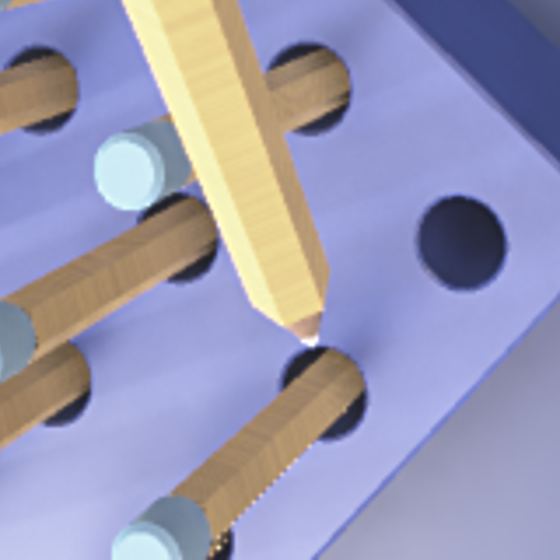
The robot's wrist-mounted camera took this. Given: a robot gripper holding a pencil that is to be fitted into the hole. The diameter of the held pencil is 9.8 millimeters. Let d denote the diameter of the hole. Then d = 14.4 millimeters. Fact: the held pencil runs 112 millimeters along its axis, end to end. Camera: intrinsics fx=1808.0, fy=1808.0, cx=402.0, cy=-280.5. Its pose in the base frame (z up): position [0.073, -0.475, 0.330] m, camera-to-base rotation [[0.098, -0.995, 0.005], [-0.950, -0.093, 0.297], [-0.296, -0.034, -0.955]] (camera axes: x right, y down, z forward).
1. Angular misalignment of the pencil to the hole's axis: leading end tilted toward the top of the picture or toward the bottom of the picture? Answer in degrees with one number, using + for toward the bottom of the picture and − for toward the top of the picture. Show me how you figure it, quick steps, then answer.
Leading end at (312, 341)
50 mm back along its center line: (231, 129)
If it were straight, that would be at (134, 494)
The difference has a component of 333.6 px toward the top of the picture
At about 10.16 px/mm, that's 333.6 / 10.16 = 32.8 mm
Its rear end leans asin(32.8 / 50) = 41° that way, so its leading end points toward the bottom of the picture
So: 41

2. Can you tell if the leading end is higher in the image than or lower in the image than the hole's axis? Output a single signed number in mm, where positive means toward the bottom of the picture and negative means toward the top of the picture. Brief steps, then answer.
Leading end at (312, 341), hole at (460, 242)
Gap along the axis ≈ 67.0 mm
Pushed straight in, it lands at (458, 216)
Its miss has a component of 26.1 px toward the top of the picture
Scale that way ≈ 6.39 px/mm
Offset = 26.1 / 6.39 = 4.1 mm
So: -4.1

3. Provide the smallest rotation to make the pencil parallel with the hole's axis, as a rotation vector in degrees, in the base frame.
[-2, -42, 0]

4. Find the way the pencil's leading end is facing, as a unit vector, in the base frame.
[-0.66, 0.03, -0.75]

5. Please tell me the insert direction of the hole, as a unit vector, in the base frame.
[0.00, 0.00, -1.00]

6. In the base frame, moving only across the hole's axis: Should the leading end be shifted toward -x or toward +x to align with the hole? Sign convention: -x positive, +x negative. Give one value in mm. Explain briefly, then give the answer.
Move to the right ≈ 0.4 mm, along [0.10, -0.99, 0.00]
Move toward the bottom of the picture ≈ 4.1 mm, along [-0.99, -0.10, 0.00]
x: 0.4 × 0.1 + 4.1 × -0.99 = -4.0 mm
So: 4.0

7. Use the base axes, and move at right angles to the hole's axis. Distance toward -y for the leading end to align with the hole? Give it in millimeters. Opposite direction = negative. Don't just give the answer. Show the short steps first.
Move to the right ≈ 0.4 mm, along [0.10, -0.99, 0.00]
Move toward the bottom of the picture ≈ 4.1 mm, along [-0.99, -0.10, 0.00]
y: 0.4 × -0.99 + 4.1 × -0.1 = -0.8 mm
So: 0.8

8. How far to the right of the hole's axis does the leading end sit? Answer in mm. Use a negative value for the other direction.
-0.4

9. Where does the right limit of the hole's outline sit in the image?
(504, 246)

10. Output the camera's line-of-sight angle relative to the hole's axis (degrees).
21

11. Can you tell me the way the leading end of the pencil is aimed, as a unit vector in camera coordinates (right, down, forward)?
[0.13, 0.68, 0.72]

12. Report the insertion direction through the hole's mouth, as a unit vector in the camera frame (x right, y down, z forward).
[0.30, 0.03, 0.95]

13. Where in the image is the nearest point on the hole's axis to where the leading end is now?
(315, 375)
